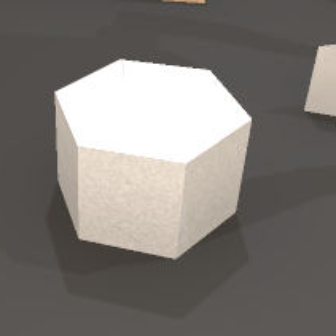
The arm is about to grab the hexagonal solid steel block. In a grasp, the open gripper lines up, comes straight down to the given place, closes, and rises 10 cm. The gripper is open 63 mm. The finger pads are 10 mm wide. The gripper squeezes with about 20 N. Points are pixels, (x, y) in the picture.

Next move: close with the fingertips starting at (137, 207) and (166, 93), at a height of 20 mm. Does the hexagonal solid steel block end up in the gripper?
Yes
